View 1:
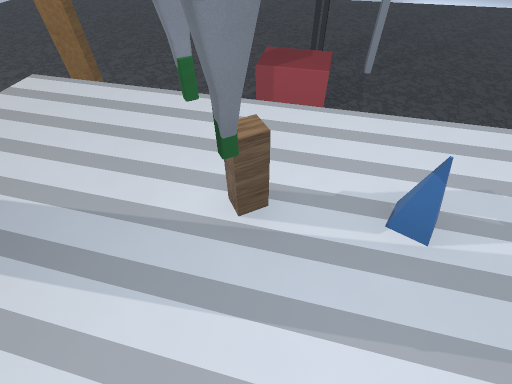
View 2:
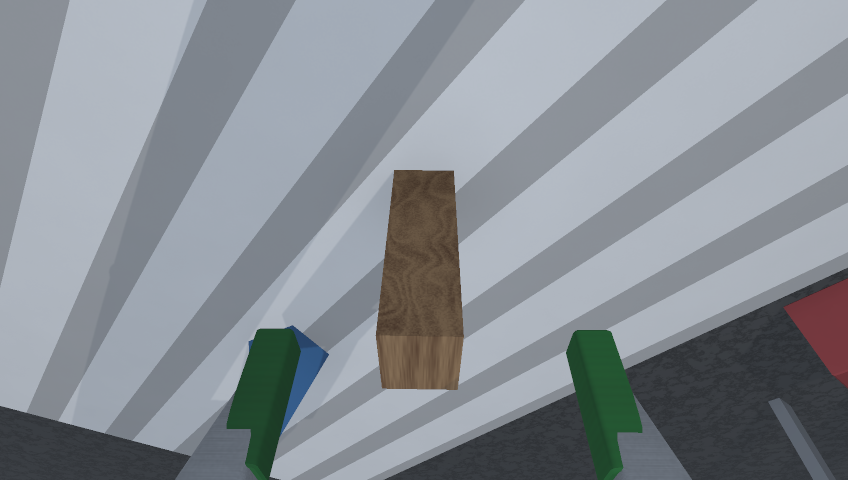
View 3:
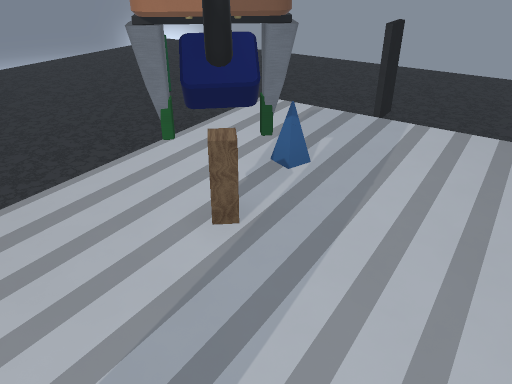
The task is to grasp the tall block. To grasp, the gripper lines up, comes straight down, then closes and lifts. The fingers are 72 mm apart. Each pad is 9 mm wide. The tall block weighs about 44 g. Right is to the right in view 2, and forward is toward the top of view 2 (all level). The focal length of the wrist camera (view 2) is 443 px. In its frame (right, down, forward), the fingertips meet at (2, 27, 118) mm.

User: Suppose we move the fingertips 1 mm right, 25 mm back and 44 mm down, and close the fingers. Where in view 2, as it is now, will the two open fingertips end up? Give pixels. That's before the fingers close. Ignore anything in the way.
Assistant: (338, 278) and (529, 279)

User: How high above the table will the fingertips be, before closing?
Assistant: 53 mm

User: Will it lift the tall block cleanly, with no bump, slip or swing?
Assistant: Yes
